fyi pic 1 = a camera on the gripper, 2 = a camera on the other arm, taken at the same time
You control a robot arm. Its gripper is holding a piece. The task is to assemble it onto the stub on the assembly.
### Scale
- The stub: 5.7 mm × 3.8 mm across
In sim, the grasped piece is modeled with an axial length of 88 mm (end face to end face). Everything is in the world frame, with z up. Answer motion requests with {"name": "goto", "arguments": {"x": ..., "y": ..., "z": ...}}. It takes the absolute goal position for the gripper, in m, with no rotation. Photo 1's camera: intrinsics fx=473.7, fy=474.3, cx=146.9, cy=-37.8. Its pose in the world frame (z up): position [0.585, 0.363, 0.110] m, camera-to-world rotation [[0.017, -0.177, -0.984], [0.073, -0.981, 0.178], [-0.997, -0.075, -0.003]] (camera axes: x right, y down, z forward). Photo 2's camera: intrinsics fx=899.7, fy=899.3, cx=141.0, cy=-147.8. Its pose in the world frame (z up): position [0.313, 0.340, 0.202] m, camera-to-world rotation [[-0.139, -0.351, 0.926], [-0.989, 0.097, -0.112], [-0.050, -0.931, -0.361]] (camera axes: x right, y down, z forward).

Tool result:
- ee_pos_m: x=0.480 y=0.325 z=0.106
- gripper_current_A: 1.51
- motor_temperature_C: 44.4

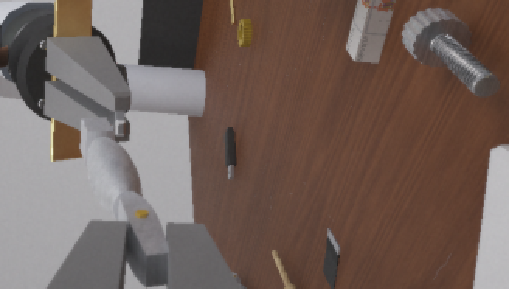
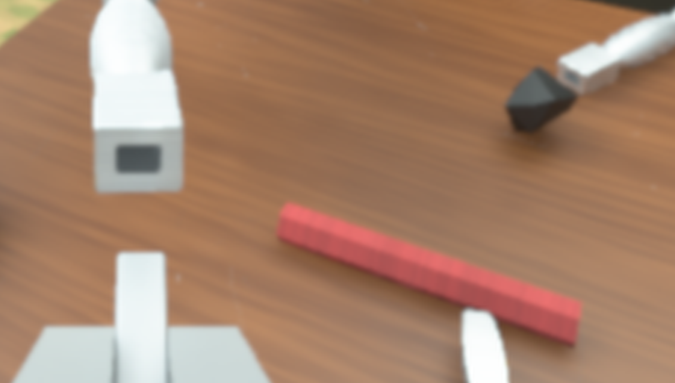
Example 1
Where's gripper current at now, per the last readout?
1.51 A
